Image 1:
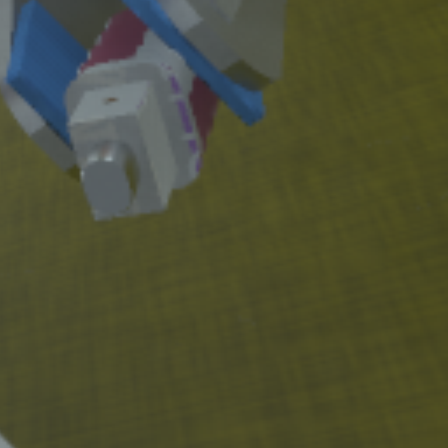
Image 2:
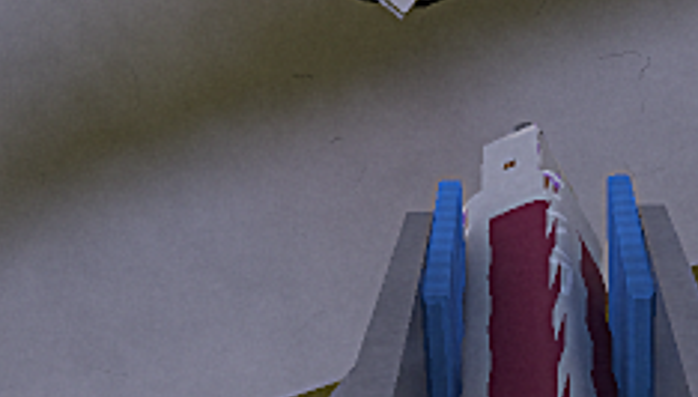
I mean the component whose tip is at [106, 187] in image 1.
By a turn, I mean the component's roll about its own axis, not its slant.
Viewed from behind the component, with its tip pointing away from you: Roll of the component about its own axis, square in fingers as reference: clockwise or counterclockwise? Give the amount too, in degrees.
Counterclockwise, 24.5 deg
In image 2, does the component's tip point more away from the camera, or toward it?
Away
